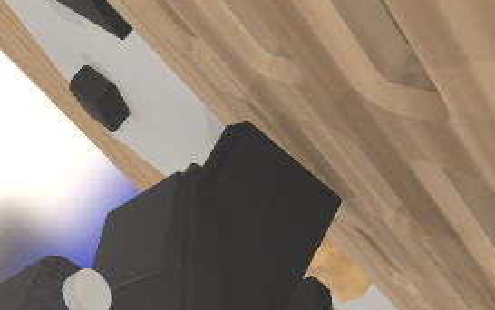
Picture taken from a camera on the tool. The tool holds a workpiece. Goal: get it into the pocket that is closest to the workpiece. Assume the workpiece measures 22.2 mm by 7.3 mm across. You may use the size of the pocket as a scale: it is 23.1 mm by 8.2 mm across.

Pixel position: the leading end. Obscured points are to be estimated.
(286, 163)
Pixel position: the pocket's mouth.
(279, 148)
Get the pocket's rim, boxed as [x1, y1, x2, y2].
[224, 98, 329, 194]
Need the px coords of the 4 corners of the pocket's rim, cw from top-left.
(224, 98), (254, 108), (329, 194), (299, 181)
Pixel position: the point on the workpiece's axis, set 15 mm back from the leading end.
(242, 242)
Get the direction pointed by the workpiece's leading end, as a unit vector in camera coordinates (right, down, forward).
[0.47, -0.84, 0.27]
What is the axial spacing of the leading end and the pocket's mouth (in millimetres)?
1.6
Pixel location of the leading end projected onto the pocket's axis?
(273, 155)
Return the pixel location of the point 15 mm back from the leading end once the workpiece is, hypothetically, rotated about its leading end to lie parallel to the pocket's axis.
(228, 236)
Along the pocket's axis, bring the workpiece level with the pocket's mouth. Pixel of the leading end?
(292, 155)
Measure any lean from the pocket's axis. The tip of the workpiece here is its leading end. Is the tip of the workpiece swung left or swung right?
It's swung left.
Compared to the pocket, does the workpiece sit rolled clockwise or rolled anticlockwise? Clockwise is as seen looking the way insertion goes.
Anticlockwise
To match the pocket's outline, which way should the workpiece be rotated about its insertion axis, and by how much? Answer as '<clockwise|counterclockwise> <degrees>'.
clockwise 13.3
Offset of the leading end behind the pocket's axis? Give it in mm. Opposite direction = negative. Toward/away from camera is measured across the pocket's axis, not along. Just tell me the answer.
-1.6
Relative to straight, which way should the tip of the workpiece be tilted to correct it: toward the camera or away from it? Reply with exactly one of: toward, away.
toward
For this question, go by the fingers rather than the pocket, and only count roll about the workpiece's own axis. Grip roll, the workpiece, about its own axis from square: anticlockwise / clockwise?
Anticlockwise
